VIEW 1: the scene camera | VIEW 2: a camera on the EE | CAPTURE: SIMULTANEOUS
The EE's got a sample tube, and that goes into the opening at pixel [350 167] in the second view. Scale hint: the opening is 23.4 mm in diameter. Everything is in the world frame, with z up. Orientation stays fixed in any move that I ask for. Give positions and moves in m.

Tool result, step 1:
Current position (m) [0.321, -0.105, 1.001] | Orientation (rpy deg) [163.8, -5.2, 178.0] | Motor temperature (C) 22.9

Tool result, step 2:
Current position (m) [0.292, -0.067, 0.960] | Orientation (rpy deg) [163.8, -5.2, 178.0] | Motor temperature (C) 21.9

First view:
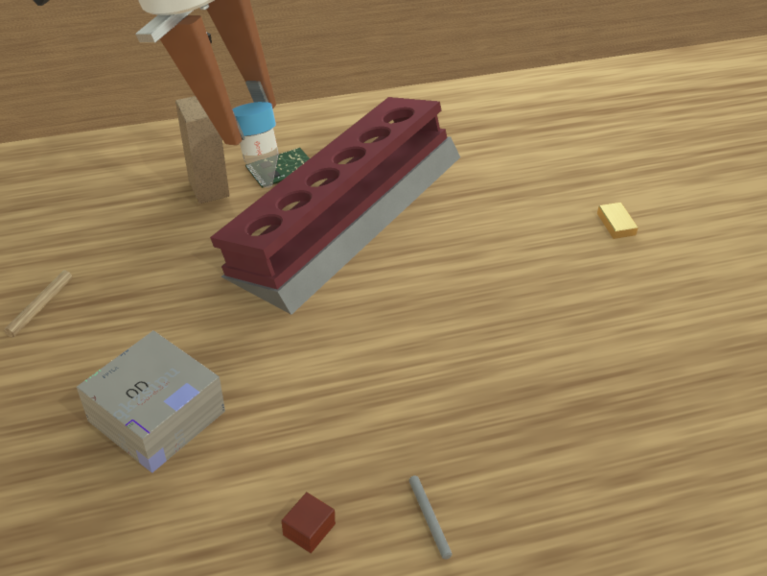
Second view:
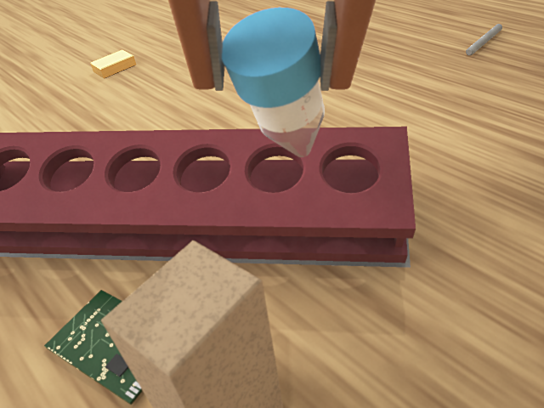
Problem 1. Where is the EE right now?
[0.292, -0.067, 0.960]
